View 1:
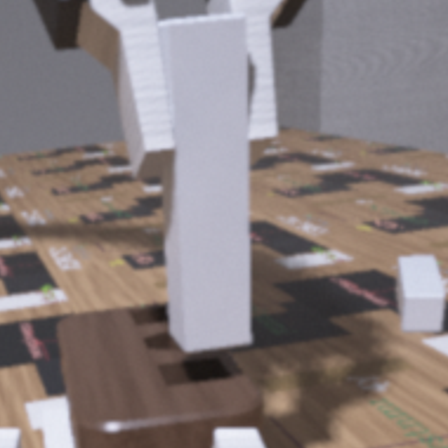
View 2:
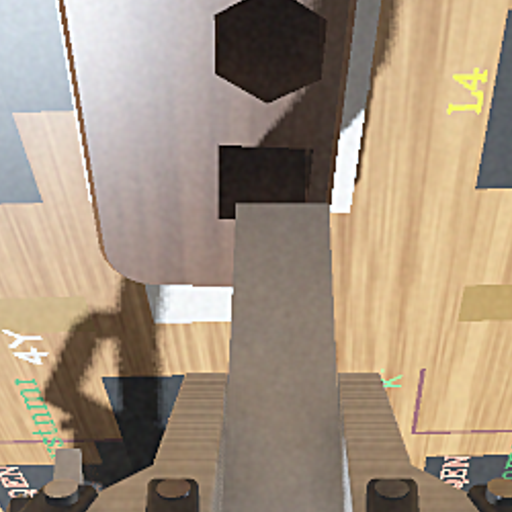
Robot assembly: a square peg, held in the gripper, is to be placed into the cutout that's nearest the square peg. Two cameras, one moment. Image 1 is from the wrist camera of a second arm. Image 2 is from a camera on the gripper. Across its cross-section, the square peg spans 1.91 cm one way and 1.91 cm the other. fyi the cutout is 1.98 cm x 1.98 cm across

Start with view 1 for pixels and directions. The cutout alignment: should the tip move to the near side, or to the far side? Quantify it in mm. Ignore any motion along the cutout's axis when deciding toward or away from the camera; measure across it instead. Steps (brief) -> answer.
View 1: tip at x=209, y=340, cutout at x=193, y=371
View 2: tip at x=282, y=235, cutout at x=263, y=185
Let g be the gap along the axis, d the offset away from view 1's camera, and s the offset to the right in view 1
s ≈ 5.1 mm
In view 1 it looks 8.7 mm out along the axis: 0.94 g + 0.35 d = 8.7
In view 2 it looks 10.3 mm out along the axis: 0.63 g - 0.76 d + 0.16 s = 10.3
Solving: g = 10.6 mm, d = -3.7 mm
Final answer: far side, 3.7 mm

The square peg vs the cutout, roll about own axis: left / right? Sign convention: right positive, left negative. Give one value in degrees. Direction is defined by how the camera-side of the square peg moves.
+3
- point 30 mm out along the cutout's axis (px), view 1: x=188, y=272
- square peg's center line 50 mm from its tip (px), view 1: x=202, y=158
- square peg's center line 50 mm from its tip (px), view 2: x=282, y=426
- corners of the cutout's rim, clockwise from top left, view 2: x=217, y=144, x=313, y=149, x=306, y=222, x=218, y=218
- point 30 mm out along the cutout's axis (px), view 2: x=262, y=286
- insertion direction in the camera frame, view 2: [0.00, -0.83, 0.56]
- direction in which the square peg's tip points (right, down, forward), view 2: [0.00, -0.83, 0.56]
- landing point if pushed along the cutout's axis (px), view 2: x=282, y=202
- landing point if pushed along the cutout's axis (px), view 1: x=210, y=374
